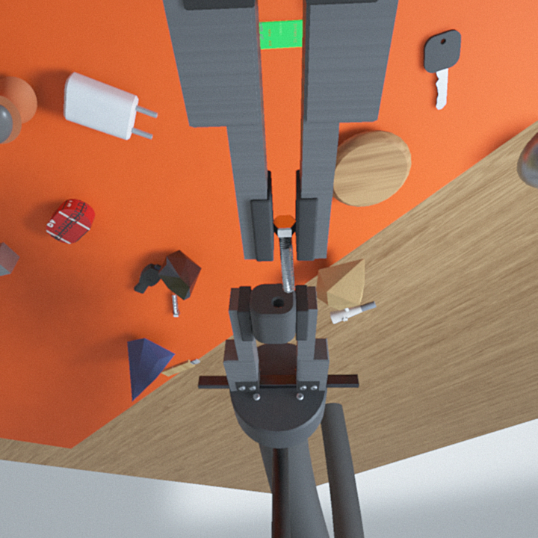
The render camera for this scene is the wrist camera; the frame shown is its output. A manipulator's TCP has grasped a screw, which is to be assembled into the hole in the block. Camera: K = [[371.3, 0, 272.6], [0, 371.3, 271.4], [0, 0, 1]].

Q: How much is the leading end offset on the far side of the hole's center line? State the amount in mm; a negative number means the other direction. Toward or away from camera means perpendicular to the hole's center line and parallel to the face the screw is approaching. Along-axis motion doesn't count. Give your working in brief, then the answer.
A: Leading end at (288, 288), hole at (278, 302)
Gap along the axis ≈ 25.8 mm
Pushed straight in, it lands at (289, 318)
Its miss has a component of 16.5 px closer to the camera
Scale that way ≈ 1.47 px/mm
Offset = 16.5 / 1.47 = 11.2 mm
Answer: -11.2

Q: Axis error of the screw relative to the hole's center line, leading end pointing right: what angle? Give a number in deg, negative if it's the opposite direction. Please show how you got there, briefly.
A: Leading end at (288, 288)
30 mm back along its center line: (285, 243)
If it were straight, that would be at (288, 243)
The difference has a component of 2.6 px left
At about 2.32 px/mm, that's 2.6 / 2.32 = 1.1 mm
Its back end leans asin(1.1 / 30) = 2° that way, so its leading end points right
Answer: +2

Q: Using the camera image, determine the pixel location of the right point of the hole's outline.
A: (284, 302)

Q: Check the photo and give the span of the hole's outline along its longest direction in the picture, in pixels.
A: 11 px

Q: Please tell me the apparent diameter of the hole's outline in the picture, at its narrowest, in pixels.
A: 9 px

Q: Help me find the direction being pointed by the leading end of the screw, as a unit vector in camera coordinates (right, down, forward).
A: [0.07, 0.67, 0.74]

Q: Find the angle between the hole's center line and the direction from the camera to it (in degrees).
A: 37°

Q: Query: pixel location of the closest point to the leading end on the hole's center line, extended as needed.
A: (277, 271)
